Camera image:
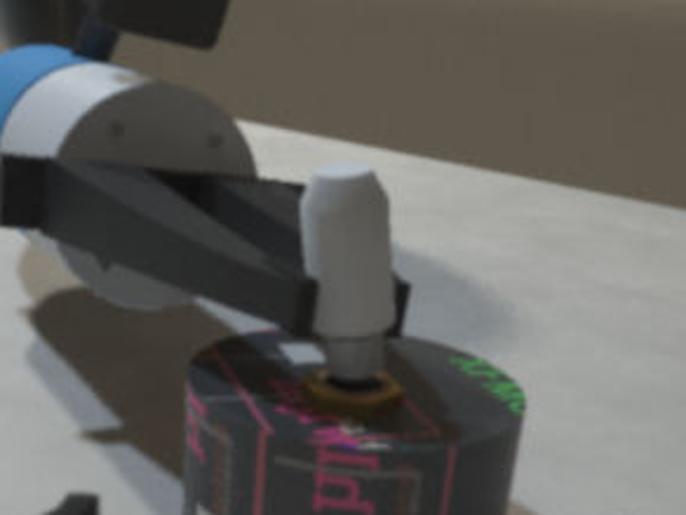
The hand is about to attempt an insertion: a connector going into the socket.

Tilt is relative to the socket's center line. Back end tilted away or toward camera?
toward
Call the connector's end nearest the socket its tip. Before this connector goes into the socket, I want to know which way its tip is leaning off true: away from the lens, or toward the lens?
Away from the lens
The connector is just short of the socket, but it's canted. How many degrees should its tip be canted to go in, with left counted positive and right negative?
+9°
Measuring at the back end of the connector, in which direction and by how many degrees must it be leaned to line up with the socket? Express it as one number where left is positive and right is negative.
-9°
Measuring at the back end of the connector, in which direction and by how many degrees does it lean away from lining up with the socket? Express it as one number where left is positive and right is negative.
+9°
